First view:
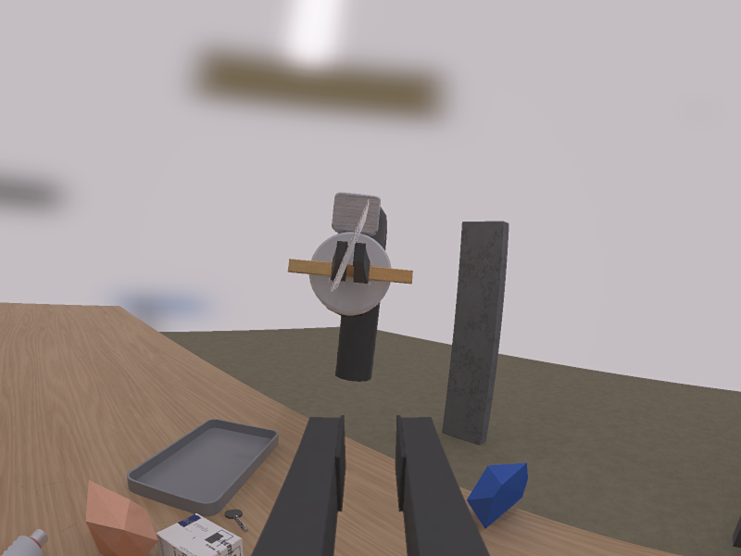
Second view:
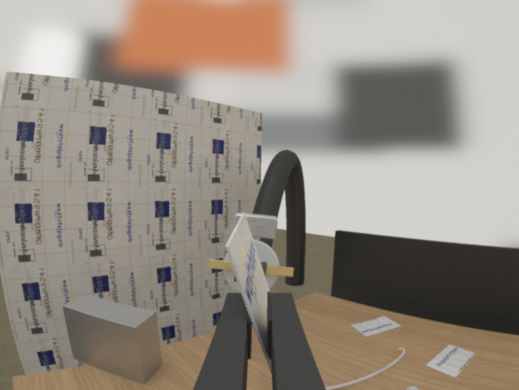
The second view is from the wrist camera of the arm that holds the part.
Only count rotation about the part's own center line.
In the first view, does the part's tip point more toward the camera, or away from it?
Toward
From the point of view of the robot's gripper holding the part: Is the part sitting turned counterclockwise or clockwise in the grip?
Counterclockwise
